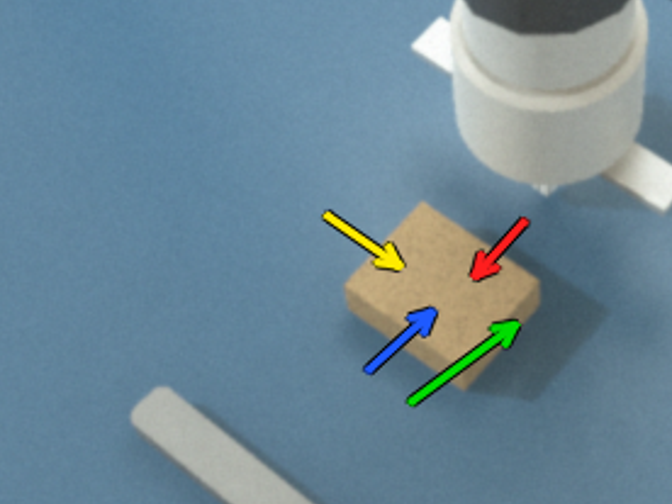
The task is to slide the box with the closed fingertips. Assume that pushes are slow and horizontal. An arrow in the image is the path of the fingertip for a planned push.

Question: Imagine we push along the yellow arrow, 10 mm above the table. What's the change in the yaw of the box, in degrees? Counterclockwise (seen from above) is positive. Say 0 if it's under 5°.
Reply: 0
